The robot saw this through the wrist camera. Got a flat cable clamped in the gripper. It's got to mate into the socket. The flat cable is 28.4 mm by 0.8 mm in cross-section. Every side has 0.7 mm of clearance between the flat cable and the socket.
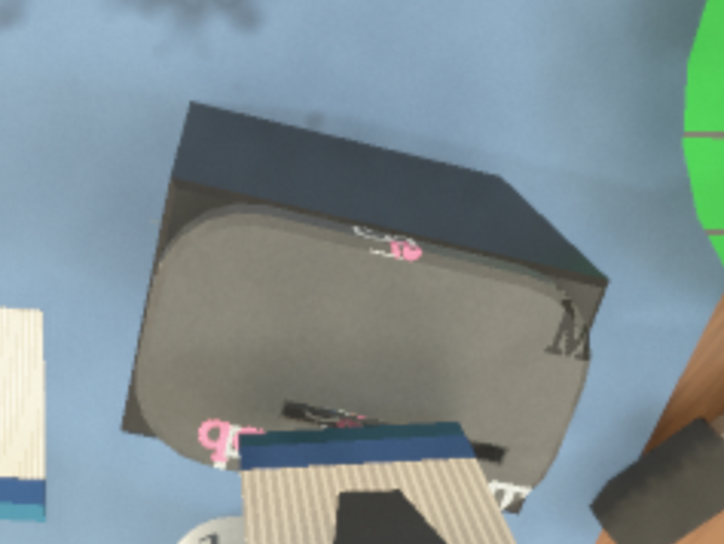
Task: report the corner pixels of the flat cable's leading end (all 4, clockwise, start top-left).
(240, 433), (456, 421), (455, 427), (240, 439)
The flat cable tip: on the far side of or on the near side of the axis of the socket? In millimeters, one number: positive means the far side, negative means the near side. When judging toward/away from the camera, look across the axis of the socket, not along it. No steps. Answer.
-2.9
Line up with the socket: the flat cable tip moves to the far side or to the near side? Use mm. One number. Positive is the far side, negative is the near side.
2.9
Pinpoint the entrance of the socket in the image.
(394, 433)
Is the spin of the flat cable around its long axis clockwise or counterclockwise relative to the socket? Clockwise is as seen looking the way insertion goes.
counterclockwise
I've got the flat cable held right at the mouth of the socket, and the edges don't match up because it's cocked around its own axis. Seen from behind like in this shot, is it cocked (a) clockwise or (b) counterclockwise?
b
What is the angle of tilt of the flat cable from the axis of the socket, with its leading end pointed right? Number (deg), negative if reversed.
-1
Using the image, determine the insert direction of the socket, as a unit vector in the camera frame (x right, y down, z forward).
[0.00, -0.46, 0.89]
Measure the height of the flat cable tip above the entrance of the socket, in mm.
1.6 mm
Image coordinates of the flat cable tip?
(348, 430)
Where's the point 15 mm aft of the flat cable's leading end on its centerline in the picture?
(363, 485)
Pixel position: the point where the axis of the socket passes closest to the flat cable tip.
(396, 438)
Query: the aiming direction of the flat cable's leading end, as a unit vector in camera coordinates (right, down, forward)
[-0.03, -0.50, 0.87]
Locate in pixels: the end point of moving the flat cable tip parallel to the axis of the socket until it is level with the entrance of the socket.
(347, 425)
